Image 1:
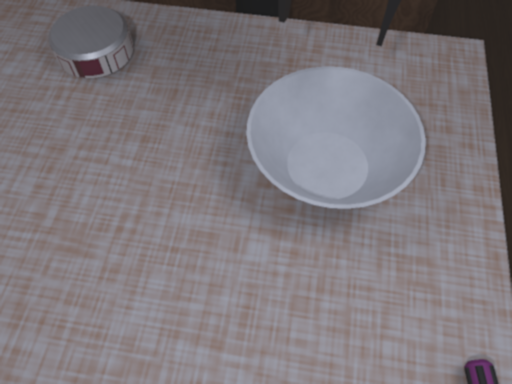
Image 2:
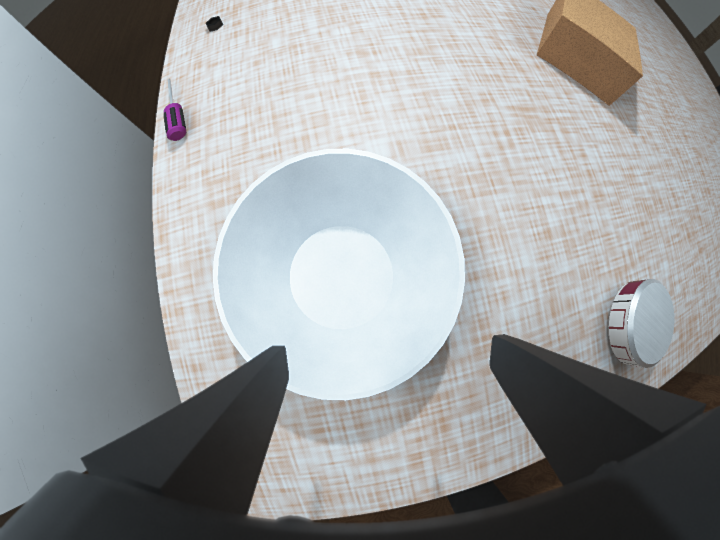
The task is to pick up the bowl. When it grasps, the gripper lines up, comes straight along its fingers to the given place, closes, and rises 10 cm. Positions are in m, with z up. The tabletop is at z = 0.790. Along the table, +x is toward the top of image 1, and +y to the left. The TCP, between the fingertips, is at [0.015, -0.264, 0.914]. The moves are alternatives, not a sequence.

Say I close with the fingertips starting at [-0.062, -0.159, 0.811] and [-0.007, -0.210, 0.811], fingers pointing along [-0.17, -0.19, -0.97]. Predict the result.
A finger hits the bowl on the way in.

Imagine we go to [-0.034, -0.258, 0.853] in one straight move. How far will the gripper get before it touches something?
All the way

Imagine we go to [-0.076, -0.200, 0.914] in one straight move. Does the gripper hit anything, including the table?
No

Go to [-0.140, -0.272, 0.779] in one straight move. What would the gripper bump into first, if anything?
The bowl

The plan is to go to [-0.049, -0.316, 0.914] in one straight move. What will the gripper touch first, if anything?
Nothing
